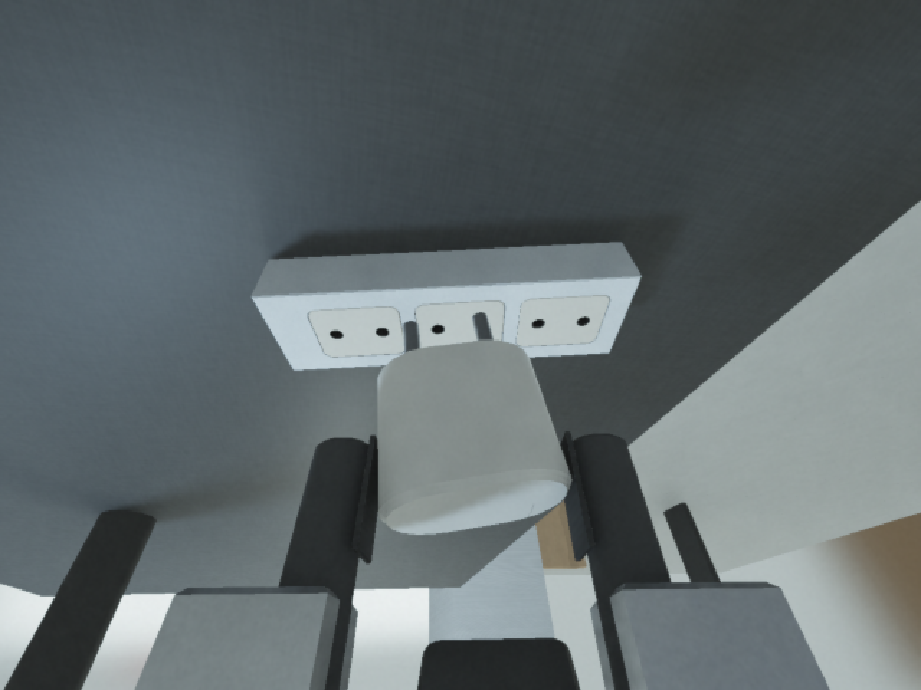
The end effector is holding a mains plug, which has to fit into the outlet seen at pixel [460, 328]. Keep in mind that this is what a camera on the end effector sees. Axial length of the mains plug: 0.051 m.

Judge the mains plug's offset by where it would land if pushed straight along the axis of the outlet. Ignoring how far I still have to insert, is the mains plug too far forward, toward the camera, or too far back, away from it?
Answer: It's too far forward.
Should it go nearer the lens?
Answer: No
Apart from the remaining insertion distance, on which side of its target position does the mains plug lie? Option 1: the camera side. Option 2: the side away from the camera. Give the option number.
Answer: 1
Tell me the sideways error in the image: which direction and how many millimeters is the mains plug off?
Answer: Left, 5.0 mm
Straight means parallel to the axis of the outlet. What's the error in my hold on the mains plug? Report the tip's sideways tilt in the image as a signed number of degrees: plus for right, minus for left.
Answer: -6°
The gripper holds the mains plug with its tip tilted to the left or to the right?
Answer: The tip is tilted to the left.
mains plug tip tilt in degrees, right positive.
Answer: -6
